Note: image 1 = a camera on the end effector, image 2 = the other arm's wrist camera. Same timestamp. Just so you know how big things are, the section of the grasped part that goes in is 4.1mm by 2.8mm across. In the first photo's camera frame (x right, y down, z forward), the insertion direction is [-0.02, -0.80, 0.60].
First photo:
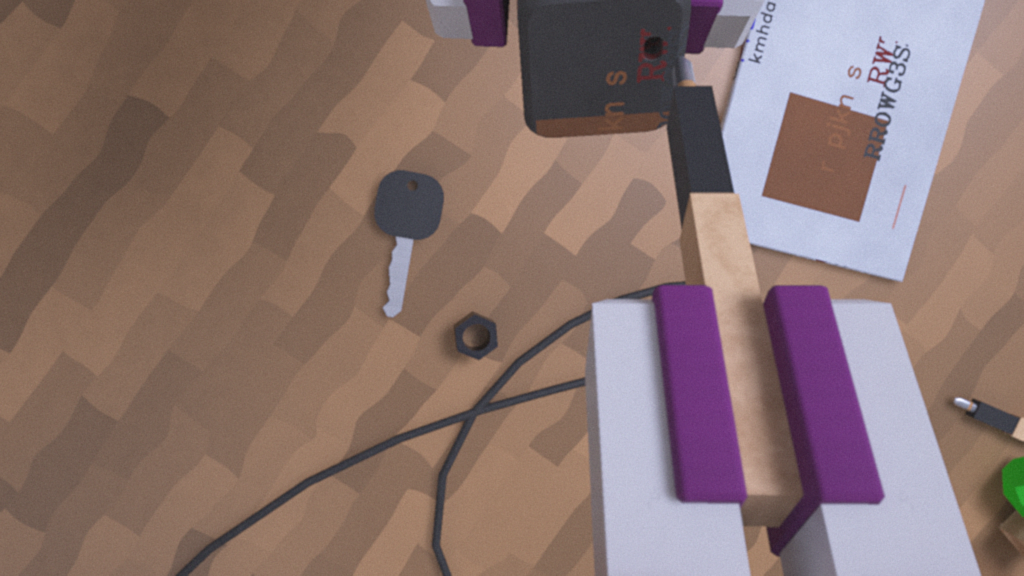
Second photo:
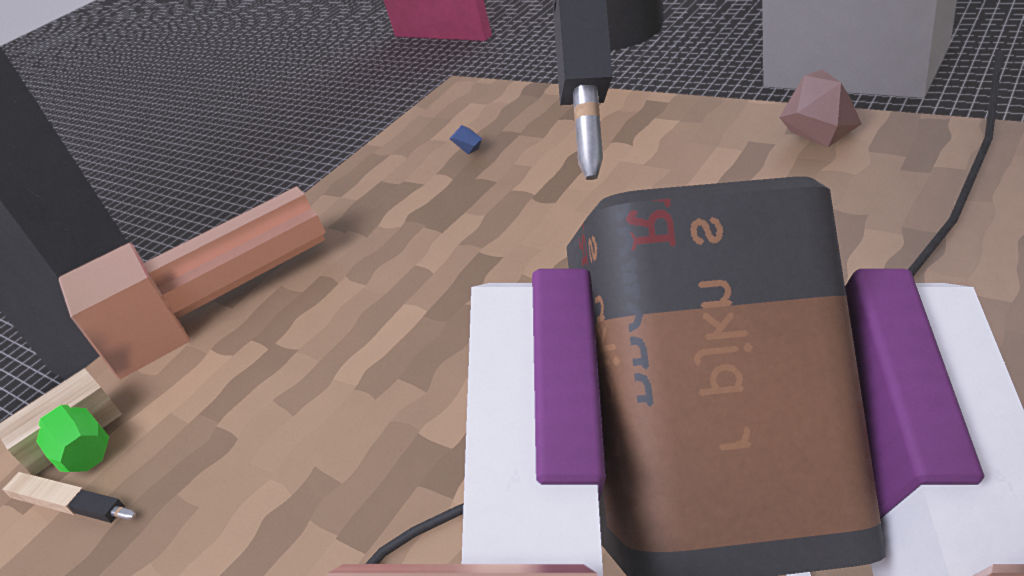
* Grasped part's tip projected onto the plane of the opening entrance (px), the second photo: (595, 211)
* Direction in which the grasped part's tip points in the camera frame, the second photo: [0.06, 0.99, -0.14]
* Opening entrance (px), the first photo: (653, 48)
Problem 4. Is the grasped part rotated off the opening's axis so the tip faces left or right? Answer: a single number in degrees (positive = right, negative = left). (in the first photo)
2
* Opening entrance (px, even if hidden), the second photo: (626, 209)
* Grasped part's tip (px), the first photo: (680, 61)
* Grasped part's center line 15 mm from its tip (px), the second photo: (582, 57)
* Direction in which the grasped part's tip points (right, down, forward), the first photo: [0.01, -0.81, 0.59]
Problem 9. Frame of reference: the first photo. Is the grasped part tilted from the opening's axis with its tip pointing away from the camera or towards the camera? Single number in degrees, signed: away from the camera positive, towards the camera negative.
0
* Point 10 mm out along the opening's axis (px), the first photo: (661, 88)
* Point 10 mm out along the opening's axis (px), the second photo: (616, 127)
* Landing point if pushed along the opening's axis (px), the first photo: (676, 45)
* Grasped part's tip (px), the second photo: (591, 177)
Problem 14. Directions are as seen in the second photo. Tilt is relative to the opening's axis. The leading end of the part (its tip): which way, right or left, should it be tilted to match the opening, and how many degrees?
Right, 2°
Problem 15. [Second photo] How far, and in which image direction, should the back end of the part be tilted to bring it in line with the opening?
2° to the left
